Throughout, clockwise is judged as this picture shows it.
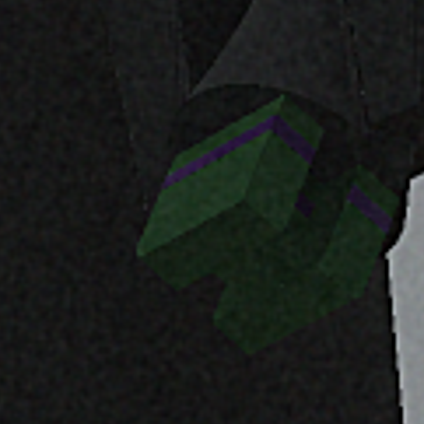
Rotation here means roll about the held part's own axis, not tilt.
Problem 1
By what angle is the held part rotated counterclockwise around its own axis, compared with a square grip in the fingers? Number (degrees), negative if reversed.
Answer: 5
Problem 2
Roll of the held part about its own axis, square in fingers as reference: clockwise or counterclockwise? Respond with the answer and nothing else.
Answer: Counterclockwise
